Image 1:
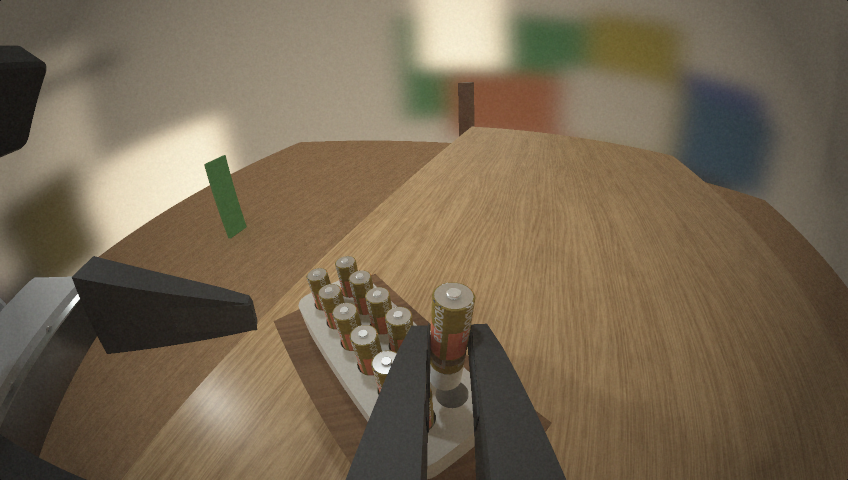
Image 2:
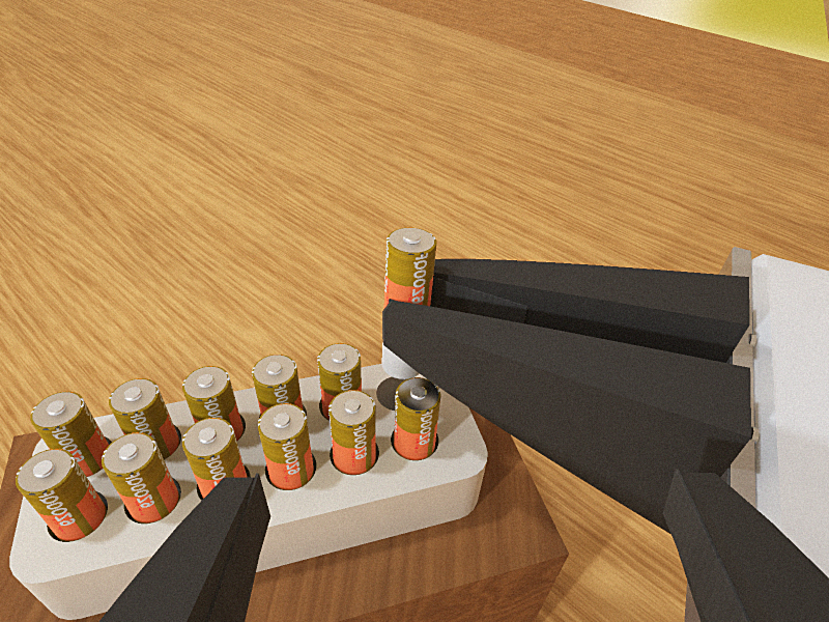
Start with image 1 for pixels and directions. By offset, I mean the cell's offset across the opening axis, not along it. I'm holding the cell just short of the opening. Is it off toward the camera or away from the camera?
It's off toward the camera.
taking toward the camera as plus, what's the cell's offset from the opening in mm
+2.8 mm
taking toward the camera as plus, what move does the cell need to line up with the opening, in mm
-2.8 mm
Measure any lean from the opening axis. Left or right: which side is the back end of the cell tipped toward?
Right
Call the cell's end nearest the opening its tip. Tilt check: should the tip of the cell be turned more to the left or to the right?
right
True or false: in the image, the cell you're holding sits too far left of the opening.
True
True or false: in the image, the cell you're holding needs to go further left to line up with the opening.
False
